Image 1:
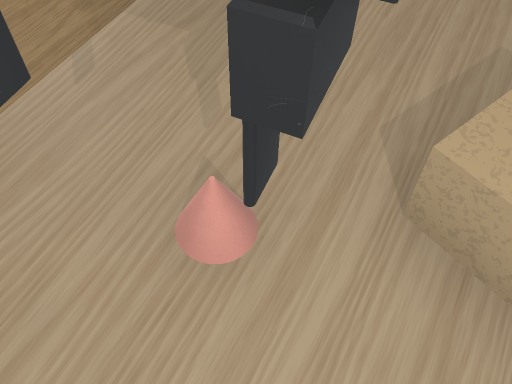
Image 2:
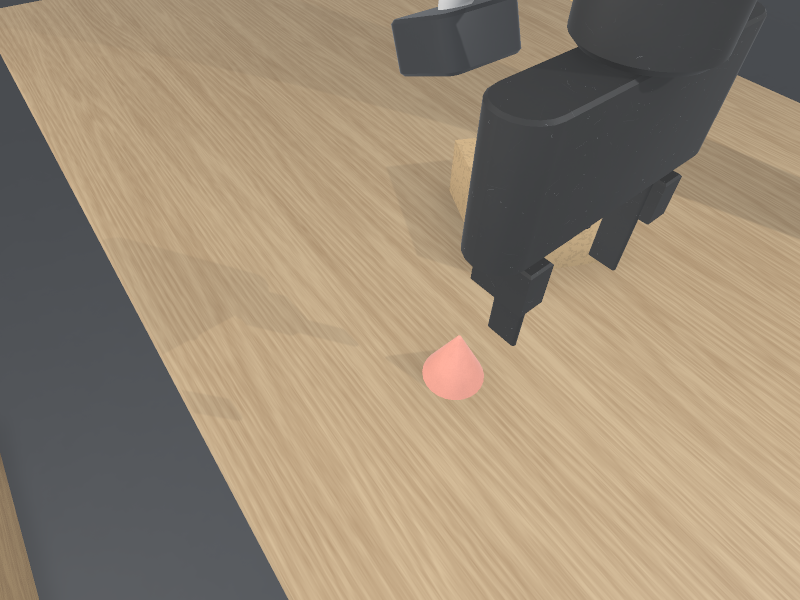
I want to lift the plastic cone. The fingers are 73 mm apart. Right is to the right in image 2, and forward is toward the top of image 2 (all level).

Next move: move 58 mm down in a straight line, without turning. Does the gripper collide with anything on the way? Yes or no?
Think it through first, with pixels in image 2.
Path of the gripper's tip: (554, 296) to (530, 364)
Height above the table: 119 mm to 61 mm
Nothing is in the way.
Answer: No
